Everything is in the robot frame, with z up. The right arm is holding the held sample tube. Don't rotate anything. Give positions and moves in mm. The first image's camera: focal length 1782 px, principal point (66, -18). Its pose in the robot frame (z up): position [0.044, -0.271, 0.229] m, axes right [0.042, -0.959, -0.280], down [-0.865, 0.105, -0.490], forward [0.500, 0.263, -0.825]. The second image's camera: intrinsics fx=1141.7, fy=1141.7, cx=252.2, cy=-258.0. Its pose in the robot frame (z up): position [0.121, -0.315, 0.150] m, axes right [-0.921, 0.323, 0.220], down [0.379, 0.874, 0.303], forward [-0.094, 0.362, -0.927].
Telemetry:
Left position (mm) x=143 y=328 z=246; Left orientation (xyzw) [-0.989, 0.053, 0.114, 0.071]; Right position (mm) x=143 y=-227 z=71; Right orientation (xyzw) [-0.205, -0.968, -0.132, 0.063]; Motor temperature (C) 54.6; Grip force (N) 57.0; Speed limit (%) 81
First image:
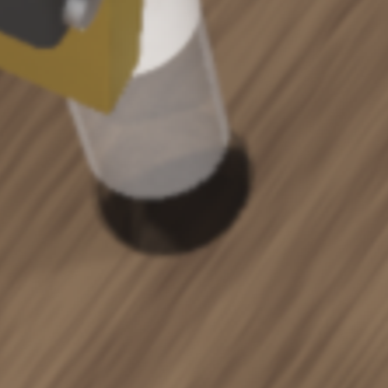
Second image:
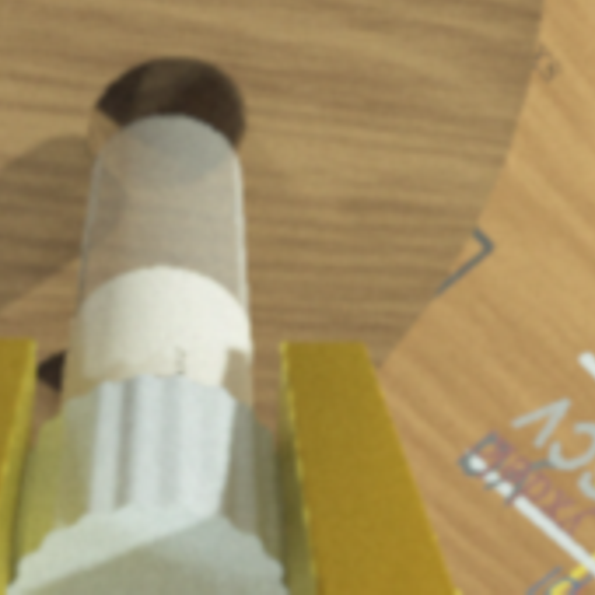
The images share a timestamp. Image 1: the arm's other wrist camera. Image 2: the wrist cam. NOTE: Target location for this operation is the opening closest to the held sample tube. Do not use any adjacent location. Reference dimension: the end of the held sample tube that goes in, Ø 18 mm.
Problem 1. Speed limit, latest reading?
81%
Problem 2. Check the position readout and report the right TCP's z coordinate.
71 mm
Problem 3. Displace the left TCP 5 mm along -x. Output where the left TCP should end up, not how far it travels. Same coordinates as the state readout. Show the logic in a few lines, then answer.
Now at x=143 y=328 z=246
Move by x=-5 y=0 z=0
x: 143 - 5 = 138
y: 328 + 0 = 328
z: 246 + 0 = 246
Answer: x=138 y=328 z=246
